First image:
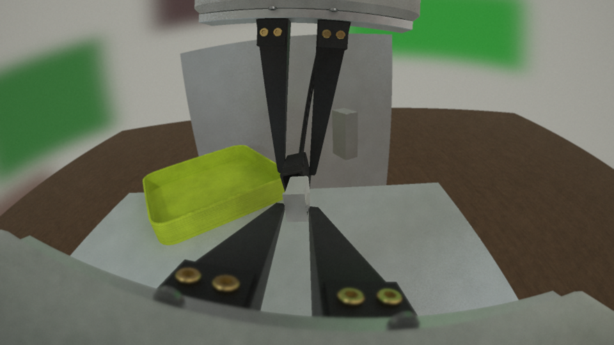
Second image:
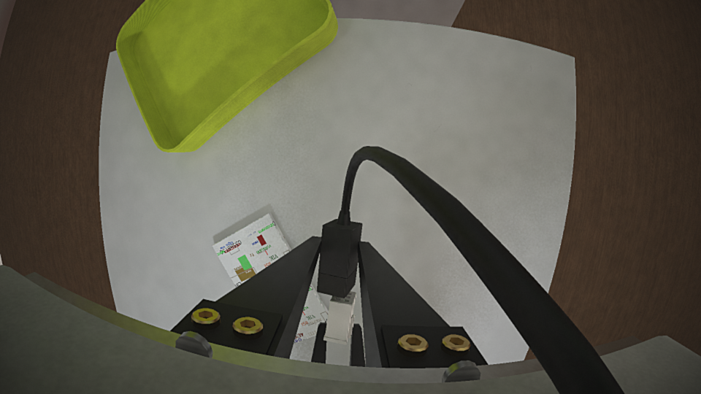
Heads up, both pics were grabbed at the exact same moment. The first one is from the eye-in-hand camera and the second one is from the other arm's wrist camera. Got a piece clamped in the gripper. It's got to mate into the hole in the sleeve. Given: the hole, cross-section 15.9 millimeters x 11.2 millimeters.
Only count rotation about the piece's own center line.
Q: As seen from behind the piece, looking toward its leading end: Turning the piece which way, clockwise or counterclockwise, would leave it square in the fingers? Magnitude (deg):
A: Clockwise, 12 deg
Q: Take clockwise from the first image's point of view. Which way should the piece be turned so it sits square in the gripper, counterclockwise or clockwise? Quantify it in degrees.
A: Clockwise, 12 deg
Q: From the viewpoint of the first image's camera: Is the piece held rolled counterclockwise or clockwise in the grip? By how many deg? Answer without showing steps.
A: Counterclockwise, 12 deg
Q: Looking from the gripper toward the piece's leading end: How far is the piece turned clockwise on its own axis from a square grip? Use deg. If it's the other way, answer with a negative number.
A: -12
